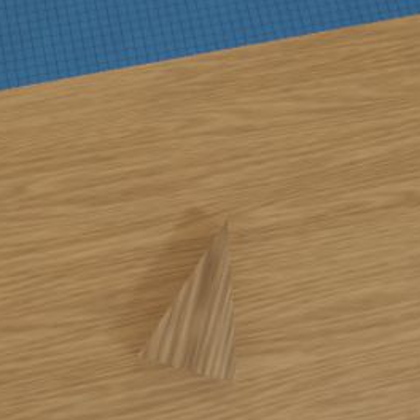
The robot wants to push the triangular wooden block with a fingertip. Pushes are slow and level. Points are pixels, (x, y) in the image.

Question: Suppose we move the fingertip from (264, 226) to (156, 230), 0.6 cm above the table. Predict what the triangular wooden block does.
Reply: It slides, and turns counterclockwise by about 45° (seen from above).
